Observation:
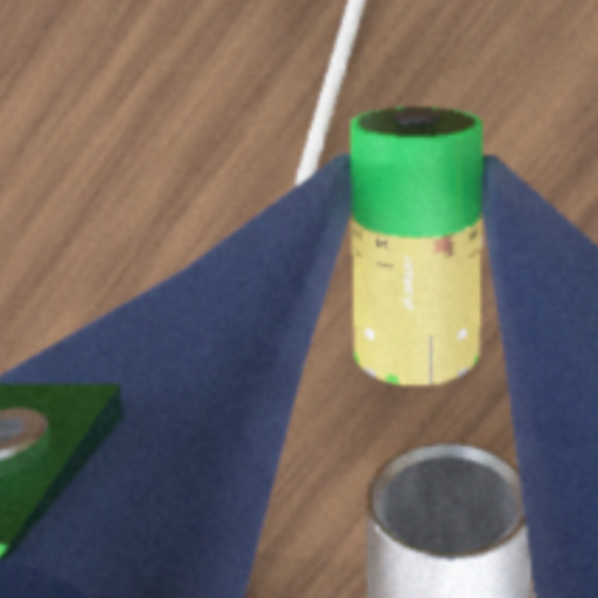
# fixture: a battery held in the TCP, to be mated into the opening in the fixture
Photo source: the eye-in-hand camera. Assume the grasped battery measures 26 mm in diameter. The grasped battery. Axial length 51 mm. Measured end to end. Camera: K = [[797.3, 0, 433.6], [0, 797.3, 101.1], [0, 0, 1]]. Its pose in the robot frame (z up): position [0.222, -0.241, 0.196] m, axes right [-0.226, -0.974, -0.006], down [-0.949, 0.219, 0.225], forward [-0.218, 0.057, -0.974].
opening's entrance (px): (449, 493)
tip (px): (417, 351)
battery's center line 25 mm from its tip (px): (416, 239)
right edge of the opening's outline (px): (516, 494)
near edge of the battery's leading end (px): (415, 386)
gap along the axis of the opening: 26.5 mm
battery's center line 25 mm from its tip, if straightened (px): (416, 239)
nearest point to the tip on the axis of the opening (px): (450, 378)
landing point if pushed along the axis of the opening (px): (417, 461)
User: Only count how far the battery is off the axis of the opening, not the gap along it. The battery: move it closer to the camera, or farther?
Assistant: Closer
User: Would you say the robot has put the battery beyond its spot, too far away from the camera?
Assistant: Yes
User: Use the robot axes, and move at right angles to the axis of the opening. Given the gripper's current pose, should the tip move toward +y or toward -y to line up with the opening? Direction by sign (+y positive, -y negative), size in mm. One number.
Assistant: -6.7
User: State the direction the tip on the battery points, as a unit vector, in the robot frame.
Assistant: [-0.97, 0.23, 0.00]
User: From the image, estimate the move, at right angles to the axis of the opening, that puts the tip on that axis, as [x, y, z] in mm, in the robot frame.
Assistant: [-1.6, -6.7, 10.1]
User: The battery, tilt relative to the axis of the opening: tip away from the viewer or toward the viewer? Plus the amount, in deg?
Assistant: 0 degrees
